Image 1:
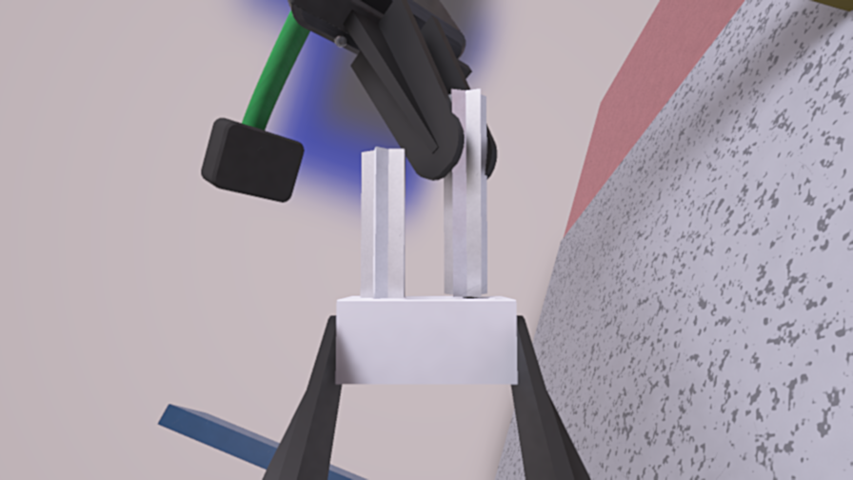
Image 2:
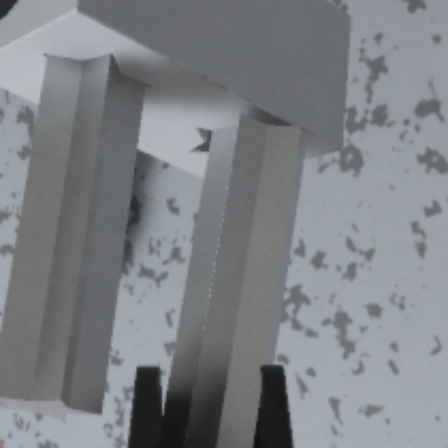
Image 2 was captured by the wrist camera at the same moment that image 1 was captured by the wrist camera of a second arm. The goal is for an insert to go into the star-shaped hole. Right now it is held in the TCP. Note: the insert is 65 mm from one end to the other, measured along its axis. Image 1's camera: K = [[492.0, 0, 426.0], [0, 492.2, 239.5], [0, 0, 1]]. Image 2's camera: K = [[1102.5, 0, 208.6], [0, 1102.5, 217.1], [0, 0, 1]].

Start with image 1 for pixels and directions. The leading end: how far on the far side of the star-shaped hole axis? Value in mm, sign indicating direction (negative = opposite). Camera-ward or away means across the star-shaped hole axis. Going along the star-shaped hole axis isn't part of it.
7.7

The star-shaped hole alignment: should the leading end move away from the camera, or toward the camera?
toward

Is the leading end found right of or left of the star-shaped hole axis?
left

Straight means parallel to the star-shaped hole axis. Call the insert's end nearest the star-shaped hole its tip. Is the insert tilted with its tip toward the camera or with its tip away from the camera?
It's tilted 5° with its tip away from the camera.

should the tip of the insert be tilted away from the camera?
no

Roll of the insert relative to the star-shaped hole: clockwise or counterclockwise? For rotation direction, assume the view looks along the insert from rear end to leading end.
clockwise

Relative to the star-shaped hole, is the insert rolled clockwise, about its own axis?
yes

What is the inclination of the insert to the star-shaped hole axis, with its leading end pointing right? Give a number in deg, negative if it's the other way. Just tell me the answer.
0

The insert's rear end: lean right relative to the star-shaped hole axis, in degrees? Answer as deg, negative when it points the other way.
0
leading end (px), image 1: [466, 294]
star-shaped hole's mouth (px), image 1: [474, 297]
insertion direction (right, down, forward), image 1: [0.00, 1.00, -0.08]
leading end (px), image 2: [262, 134]
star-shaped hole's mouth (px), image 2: [234, 146]
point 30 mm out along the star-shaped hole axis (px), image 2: [215, 336]
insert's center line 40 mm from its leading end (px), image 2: [218, 404]
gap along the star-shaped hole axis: 0.8 mm
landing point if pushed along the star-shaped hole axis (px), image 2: [262, 129]
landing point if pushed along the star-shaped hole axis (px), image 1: [466, 296]

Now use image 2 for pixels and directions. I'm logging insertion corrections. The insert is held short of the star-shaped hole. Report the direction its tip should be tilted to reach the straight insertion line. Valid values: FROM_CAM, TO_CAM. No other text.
FROM_CAM

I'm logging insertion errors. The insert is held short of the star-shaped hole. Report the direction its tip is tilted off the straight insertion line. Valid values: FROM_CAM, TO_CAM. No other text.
TO_CAM

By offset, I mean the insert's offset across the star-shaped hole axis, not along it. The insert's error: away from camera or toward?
Toward the camera.

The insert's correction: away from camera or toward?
Away from the camera.
